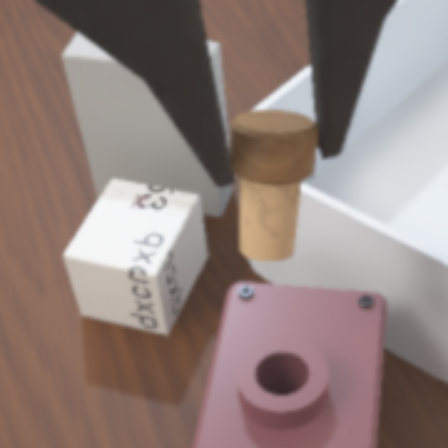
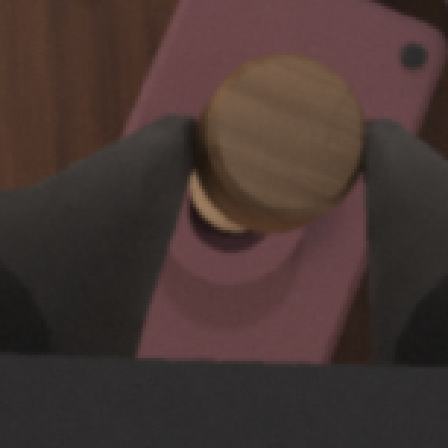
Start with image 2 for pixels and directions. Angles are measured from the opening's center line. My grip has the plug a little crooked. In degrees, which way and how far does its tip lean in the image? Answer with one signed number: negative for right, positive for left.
10°
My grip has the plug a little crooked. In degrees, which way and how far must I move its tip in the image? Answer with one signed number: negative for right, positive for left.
-10°
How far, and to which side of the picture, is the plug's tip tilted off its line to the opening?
10° to the left
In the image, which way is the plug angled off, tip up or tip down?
Tip down
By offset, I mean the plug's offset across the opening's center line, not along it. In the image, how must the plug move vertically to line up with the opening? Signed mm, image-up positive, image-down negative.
-8 mm
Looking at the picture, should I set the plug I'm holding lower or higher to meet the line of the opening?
lower
